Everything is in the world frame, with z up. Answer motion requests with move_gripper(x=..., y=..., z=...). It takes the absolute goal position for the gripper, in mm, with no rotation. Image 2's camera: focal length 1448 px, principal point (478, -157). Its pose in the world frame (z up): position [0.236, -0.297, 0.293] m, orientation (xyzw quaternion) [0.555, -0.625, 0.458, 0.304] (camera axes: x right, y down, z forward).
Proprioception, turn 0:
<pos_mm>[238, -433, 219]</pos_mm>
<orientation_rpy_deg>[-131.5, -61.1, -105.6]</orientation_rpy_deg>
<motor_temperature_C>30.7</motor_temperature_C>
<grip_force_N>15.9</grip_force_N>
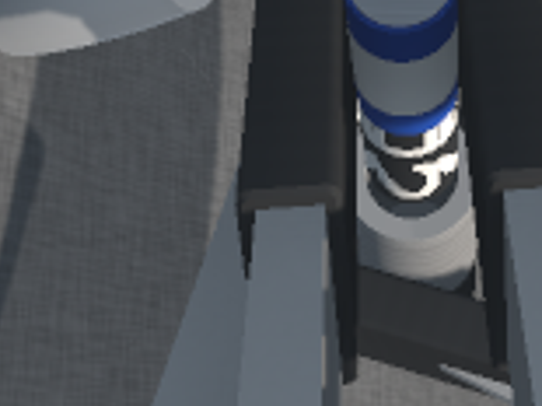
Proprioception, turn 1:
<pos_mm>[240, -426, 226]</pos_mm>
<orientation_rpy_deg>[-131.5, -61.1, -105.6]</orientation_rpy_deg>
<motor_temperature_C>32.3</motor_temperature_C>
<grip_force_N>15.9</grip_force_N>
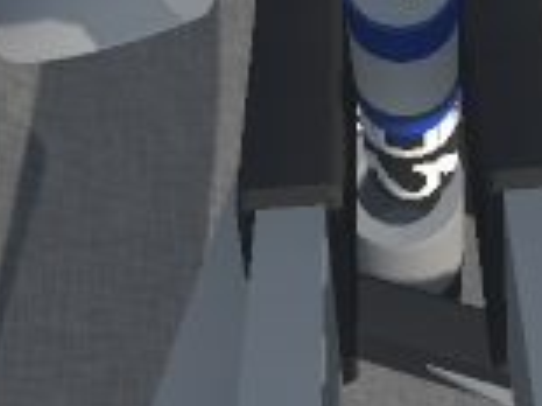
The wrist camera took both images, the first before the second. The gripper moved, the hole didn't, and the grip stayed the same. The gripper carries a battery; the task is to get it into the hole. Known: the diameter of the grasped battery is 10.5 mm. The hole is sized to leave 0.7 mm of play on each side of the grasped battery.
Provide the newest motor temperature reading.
32.3 C
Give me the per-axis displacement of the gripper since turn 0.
[2, 7, 7]
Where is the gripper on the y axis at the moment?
-426
